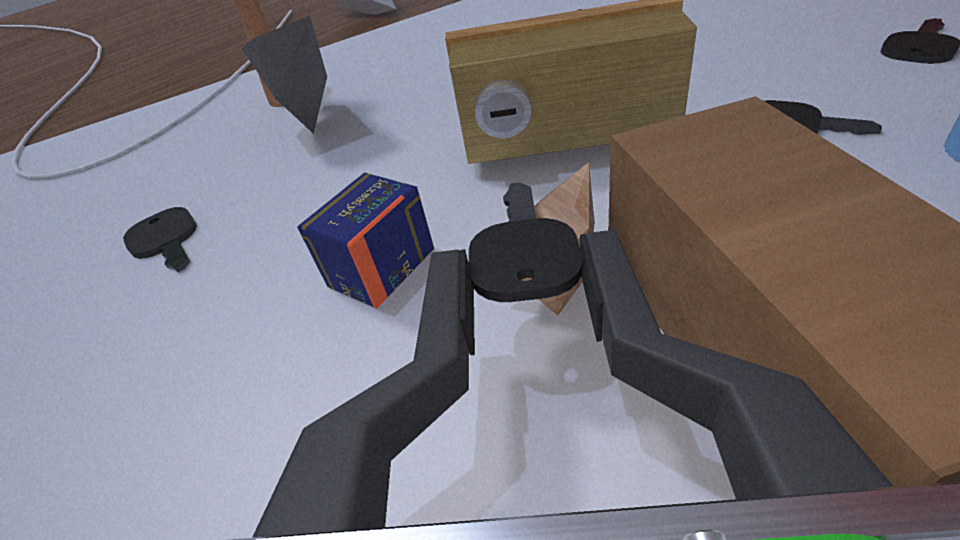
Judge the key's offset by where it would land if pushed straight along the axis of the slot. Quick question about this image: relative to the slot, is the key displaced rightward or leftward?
It's displaced rightward.
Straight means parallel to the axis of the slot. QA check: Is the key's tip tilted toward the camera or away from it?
The tip is tilted 3° away from the camera.
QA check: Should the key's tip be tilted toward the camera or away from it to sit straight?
The tip should be tilted 3° toward the camera.
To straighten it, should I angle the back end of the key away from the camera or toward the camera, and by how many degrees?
Away from the camera, 3 degrees
